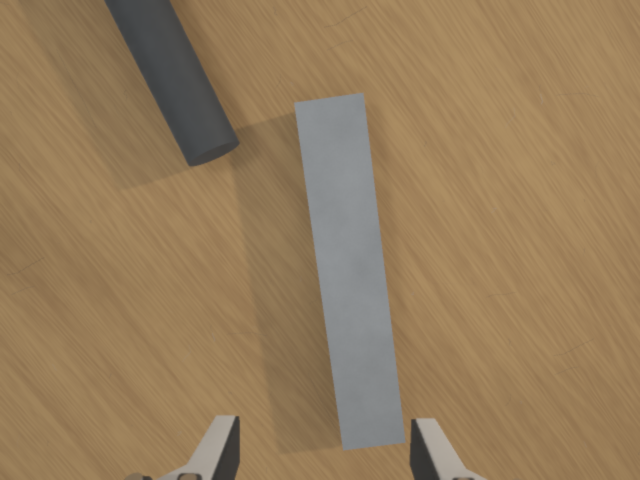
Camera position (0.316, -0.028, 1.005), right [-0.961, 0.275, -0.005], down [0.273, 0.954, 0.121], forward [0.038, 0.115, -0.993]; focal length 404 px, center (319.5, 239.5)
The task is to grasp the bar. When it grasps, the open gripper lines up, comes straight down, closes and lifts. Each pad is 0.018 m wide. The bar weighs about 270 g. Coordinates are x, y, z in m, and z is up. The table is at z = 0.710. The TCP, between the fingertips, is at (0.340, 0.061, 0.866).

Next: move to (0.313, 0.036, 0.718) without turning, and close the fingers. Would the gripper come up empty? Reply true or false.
false

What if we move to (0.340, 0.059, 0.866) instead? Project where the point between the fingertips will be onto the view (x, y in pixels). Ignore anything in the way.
(323, 435)

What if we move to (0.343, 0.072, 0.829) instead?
(323, 415)

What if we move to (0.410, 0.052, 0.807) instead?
(188, 389)

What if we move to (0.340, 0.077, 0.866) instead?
(336, 477)

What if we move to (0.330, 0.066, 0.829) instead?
(347, 396)

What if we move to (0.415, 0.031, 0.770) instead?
(191, 329)

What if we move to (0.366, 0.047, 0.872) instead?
(243, 435)
